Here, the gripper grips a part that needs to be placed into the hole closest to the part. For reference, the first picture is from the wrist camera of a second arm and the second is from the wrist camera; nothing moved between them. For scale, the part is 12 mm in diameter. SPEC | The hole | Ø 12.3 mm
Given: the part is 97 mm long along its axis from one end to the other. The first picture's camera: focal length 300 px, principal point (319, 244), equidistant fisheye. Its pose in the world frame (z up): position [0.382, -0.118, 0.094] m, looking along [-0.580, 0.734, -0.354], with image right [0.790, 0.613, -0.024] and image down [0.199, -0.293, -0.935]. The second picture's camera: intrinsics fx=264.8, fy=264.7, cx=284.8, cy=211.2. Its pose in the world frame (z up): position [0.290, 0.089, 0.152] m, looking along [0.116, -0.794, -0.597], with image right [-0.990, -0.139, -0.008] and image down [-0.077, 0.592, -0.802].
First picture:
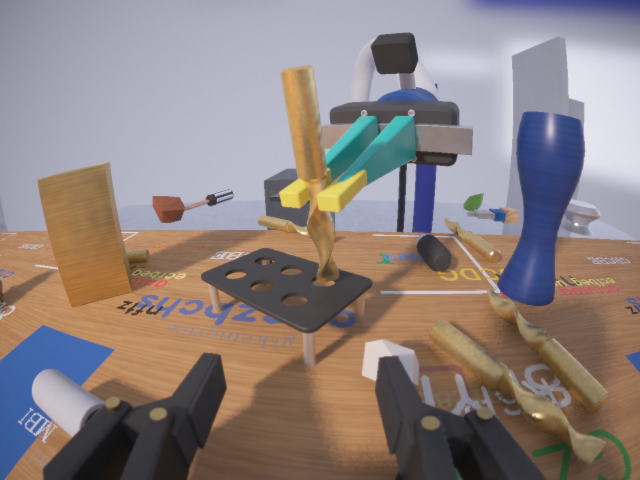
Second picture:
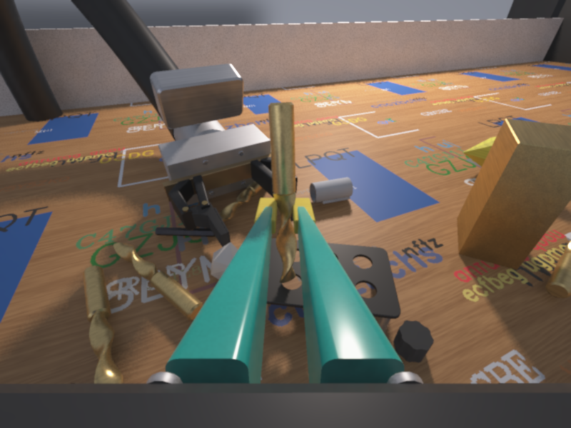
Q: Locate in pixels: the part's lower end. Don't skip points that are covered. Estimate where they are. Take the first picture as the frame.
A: (327, 278)
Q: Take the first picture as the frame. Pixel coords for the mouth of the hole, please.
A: (323, 280)
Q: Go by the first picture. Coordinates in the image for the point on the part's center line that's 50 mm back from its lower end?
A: (314, 184)
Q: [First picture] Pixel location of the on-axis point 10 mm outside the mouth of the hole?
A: (323, 262)
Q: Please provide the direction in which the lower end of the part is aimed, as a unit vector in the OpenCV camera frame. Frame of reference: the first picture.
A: [0.13, 0.82, 0.56]
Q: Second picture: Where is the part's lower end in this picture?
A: (287, 278)
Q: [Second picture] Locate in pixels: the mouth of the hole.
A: (291, 280)
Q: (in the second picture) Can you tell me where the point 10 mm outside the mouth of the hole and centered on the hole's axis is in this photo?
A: (292, 269)
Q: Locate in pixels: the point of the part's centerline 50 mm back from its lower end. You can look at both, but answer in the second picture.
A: (284, 199)
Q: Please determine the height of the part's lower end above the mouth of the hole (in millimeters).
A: 2.1 mm
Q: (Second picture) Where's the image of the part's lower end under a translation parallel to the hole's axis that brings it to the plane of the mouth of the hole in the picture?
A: (287, 280)
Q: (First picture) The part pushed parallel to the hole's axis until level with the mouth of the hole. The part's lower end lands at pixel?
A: (328, 281)
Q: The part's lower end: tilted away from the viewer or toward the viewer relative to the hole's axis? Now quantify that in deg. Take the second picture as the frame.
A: Toward, 15.0 degrees
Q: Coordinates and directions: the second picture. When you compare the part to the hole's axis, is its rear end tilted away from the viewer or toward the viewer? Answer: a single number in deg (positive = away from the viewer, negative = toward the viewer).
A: 15.0
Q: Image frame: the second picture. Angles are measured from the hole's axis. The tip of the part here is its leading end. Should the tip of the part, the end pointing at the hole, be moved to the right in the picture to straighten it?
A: No
